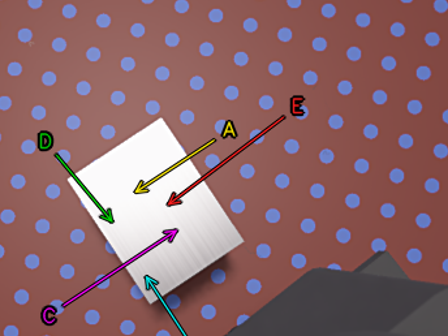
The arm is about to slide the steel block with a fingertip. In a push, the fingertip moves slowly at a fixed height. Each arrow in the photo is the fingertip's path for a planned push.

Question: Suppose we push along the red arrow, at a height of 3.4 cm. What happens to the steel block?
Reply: It slides along with almost no turn.
